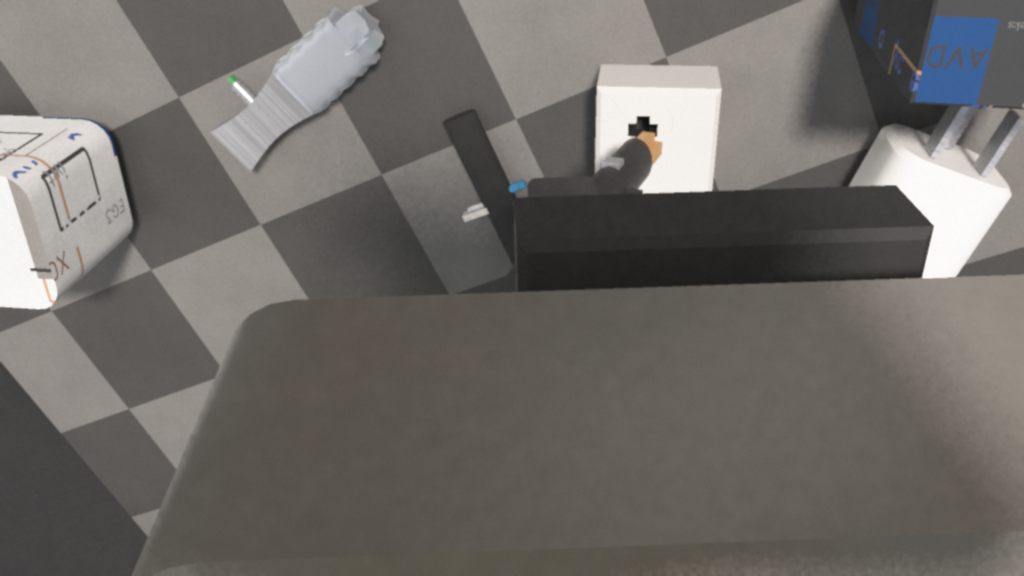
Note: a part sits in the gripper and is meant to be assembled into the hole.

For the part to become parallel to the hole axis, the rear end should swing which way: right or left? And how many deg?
16° right
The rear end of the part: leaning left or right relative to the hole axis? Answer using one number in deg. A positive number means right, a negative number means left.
-16
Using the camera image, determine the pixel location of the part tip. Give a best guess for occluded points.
[648, 145]
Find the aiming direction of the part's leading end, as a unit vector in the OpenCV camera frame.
[0.41, -0.46, 0.79]
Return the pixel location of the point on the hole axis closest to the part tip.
[642, 142]
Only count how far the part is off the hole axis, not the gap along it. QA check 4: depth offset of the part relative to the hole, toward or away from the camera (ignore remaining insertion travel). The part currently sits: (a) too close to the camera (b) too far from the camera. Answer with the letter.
b
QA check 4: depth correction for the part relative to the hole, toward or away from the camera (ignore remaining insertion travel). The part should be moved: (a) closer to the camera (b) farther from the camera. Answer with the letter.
a
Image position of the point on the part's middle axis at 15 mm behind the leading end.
[628, 168]
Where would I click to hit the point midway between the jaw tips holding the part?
[560, 250]
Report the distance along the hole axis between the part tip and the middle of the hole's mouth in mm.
7.9 mm
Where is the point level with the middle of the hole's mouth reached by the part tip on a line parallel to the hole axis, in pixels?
[648, 133]
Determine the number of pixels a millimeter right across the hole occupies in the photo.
4.2
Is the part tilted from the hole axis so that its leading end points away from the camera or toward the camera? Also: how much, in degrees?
1° away
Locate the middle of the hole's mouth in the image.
[642, 130]
